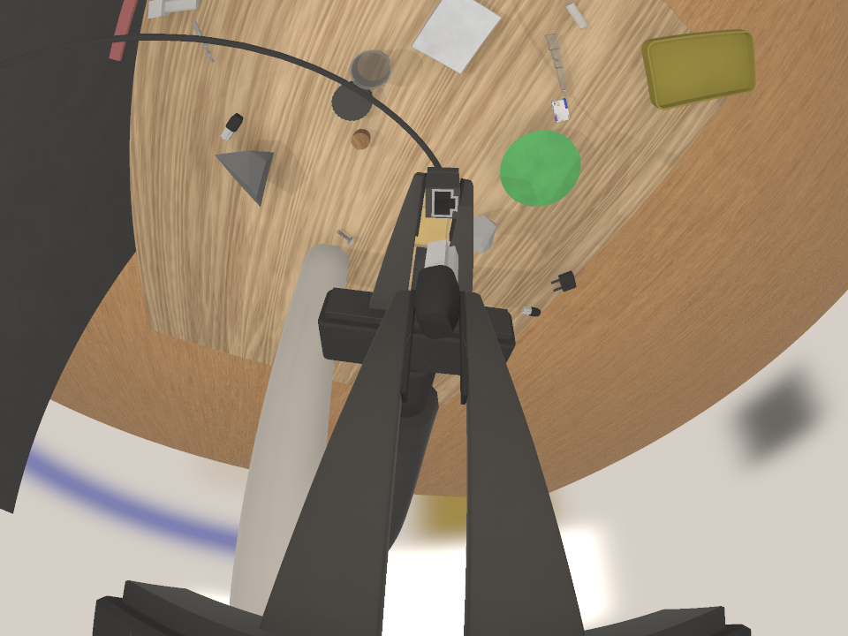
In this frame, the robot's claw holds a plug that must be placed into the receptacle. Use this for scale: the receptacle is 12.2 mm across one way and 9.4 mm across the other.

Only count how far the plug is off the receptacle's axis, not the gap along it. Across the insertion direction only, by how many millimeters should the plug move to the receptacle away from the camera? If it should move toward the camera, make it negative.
+2.7 mm

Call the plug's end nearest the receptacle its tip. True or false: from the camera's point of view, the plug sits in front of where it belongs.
True

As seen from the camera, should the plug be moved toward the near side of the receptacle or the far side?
far

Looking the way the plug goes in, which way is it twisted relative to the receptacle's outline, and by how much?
Counterclockwise, 17.9°

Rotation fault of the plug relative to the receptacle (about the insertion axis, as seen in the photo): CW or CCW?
CCW

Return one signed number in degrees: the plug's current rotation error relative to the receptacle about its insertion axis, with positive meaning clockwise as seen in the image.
-17.9

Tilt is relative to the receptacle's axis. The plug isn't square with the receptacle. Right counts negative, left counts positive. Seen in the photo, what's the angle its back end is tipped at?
2.3°

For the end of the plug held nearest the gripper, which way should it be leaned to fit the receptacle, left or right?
right
